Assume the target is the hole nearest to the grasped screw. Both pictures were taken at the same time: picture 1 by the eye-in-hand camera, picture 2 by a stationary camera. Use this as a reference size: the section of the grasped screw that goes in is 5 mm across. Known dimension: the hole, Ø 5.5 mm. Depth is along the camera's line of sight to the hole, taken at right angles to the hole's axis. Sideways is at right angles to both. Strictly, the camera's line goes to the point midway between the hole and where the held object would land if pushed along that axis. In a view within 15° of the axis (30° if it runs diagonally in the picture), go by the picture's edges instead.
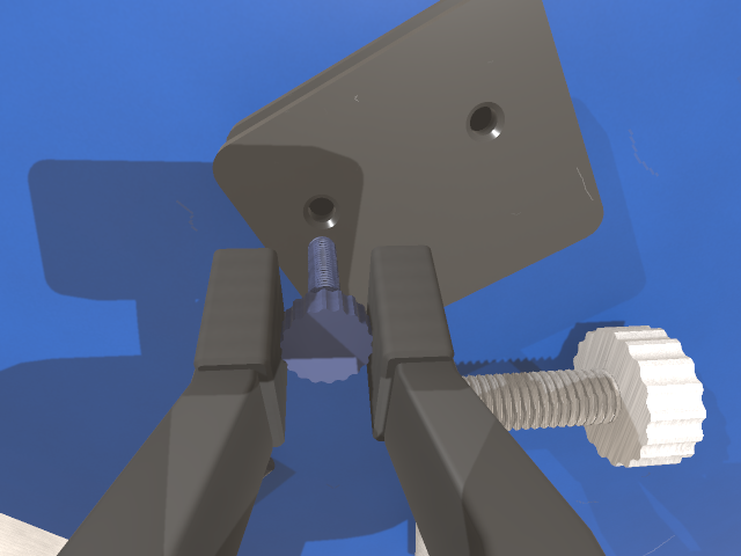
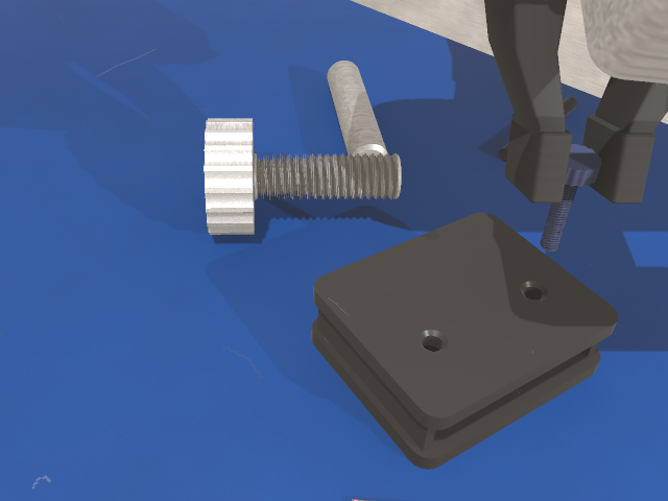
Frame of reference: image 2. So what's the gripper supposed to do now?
It's lined up and straight, so slide it straight in.
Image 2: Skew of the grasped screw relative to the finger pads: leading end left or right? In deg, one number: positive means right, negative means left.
1
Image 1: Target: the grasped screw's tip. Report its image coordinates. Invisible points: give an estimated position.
x=322, y=248
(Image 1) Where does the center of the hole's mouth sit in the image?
x=321, y=212
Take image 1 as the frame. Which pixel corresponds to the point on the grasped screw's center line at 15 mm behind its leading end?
x=324, y=293
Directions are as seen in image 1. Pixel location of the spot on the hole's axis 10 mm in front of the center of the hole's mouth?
x=322, y=232
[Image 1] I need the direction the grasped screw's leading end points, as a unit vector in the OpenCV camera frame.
[-0.11, -0.50, 0.86]
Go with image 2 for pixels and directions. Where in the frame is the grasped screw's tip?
x=549, y=245
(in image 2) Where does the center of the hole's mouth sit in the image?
x=534, y=290
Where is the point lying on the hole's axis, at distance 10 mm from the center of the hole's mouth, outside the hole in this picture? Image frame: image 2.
x=542, y=264
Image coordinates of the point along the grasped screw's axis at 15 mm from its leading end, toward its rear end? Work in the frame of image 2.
x=563, y=200
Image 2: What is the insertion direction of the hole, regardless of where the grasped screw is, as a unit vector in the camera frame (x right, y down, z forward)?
[-0.05, 0.76, 0.64]
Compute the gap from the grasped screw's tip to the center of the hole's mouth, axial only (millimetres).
16.5
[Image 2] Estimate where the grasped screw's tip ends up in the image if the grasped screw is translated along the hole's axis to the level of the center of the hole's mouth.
x=534, y=290
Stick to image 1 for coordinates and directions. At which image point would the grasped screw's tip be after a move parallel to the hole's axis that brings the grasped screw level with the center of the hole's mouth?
x=320, y=212
